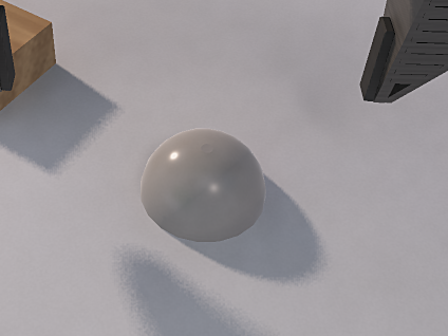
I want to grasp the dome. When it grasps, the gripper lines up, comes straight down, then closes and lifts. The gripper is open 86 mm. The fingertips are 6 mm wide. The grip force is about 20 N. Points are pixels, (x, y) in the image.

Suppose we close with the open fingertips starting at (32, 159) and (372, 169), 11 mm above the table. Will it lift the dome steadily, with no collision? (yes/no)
no
